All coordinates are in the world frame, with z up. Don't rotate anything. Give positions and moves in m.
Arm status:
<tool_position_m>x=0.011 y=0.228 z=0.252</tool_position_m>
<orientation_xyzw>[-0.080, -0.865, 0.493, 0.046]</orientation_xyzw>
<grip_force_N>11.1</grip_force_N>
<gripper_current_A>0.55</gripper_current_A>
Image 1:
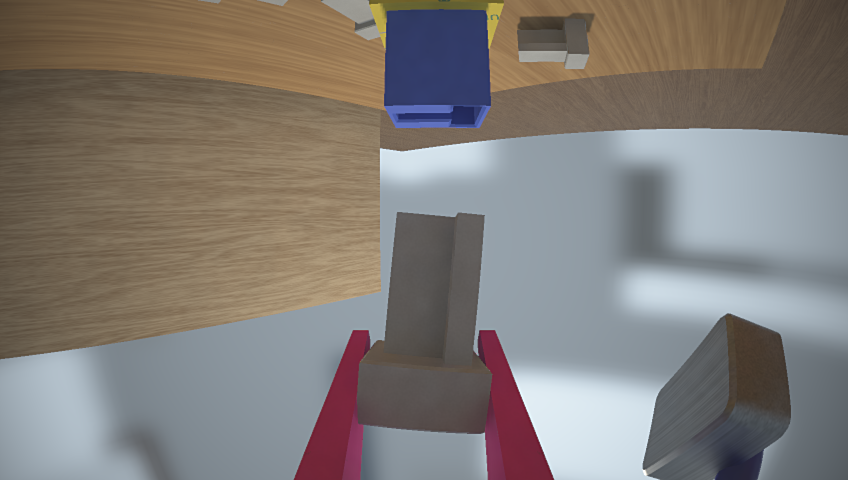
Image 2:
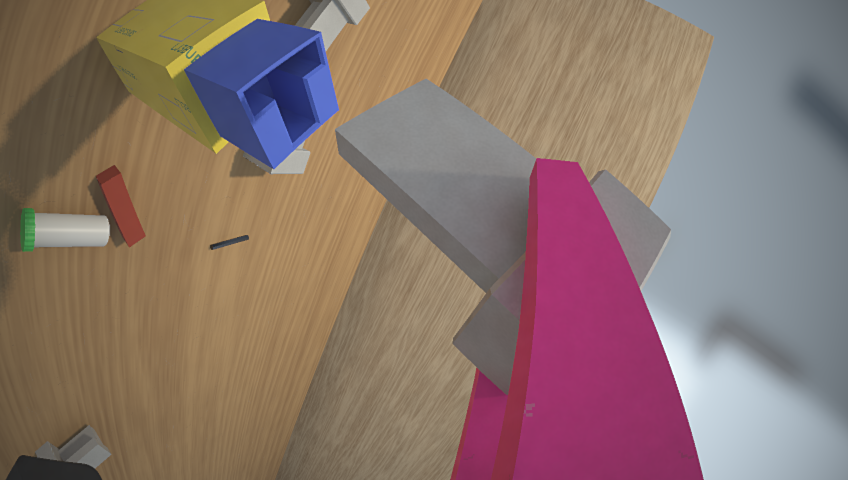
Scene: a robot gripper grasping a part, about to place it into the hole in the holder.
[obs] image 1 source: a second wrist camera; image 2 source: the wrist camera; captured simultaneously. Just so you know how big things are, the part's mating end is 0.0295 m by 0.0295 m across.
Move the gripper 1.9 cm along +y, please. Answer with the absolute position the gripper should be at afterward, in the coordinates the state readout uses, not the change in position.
x=0.011 y=0.247 z=0.252
